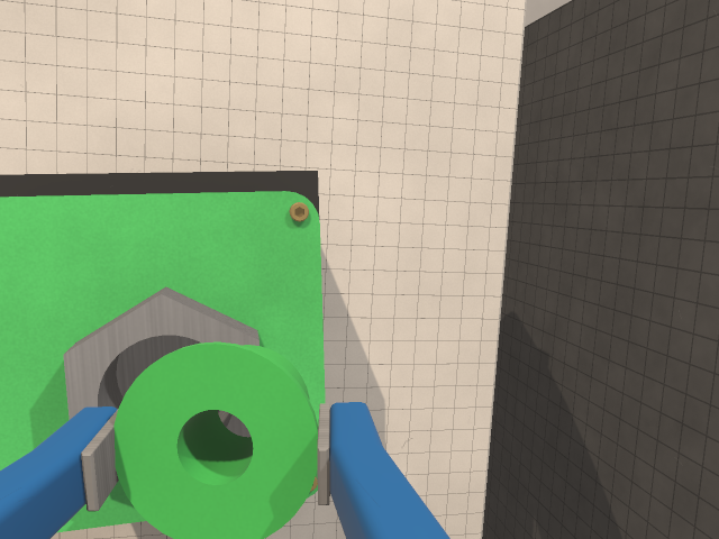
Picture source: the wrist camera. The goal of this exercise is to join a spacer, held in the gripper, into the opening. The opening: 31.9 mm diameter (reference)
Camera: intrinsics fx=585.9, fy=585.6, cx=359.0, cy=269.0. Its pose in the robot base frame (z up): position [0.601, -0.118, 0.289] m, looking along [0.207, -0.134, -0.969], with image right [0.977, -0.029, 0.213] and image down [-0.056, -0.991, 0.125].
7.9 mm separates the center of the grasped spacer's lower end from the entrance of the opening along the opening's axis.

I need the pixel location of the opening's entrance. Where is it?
[168, 399]
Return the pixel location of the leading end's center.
[248, 406]
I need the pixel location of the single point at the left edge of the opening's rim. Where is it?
[98, 395]
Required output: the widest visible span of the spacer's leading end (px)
125 px
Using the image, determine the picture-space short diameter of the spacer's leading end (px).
121 px
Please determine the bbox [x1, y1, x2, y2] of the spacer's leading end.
[187, 345, 309, 467]
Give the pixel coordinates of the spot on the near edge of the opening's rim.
[174, 335]
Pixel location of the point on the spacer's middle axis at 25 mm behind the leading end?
[217, 443]
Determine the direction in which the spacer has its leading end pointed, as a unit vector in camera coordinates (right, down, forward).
[0.04, -0.06, 1.00]
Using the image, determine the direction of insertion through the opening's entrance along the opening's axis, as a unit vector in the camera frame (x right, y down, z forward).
[-0.21, -0.13, 0.97]
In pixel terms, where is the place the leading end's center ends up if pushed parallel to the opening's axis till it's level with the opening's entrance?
[247, 395]
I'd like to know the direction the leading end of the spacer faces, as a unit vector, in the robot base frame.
[0.25, -0.08, -0.96]
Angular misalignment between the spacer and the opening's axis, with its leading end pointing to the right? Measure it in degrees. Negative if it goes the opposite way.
15
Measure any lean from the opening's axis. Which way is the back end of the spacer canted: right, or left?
It's canted left.
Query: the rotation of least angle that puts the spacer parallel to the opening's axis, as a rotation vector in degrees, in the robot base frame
[5, 15, 0]
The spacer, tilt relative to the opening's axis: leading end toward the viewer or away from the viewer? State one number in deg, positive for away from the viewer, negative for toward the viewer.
2
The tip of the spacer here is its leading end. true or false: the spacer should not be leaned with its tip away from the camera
true
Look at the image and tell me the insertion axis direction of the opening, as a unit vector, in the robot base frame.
[0.00, 0.00, -1.00]
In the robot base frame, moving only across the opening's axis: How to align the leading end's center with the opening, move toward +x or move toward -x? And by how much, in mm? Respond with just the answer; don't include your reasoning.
-x, 18.8 mm
